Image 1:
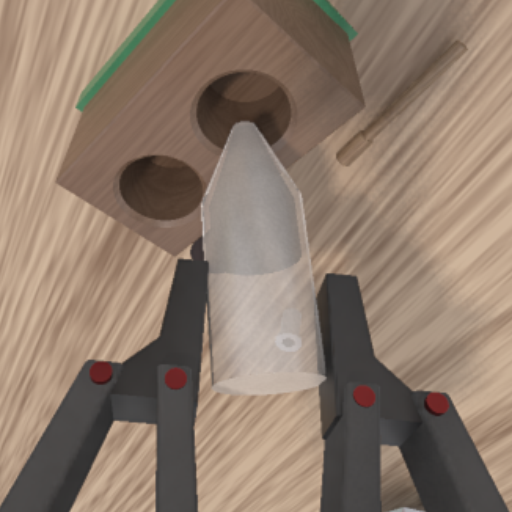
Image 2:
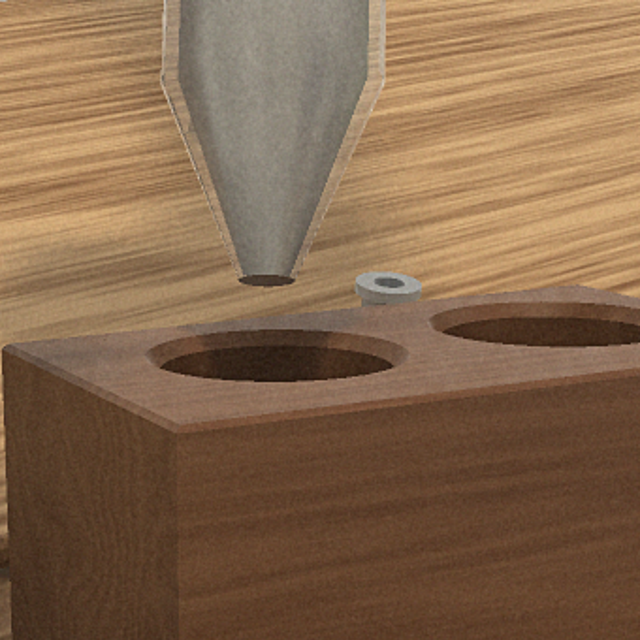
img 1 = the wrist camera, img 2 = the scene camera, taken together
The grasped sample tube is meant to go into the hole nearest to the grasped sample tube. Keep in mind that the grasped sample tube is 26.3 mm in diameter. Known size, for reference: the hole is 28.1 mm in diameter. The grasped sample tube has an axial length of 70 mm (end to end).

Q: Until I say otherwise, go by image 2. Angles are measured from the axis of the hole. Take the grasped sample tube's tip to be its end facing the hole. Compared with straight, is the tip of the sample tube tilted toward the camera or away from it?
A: The tip is tilted 22° toward the camera.
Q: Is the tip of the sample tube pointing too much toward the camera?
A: Yes
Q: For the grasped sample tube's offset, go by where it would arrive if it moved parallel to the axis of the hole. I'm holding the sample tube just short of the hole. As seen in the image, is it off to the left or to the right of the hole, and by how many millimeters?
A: To the left, 1.2 mm
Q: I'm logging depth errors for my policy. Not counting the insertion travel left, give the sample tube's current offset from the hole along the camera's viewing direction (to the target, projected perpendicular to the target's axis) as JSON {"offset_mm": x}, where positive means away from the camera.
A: {"offset_mm": -2.5}
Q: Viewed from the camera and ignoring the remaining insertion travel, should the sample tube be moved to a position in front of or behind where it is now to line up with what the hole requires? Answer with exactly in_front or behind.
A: behind
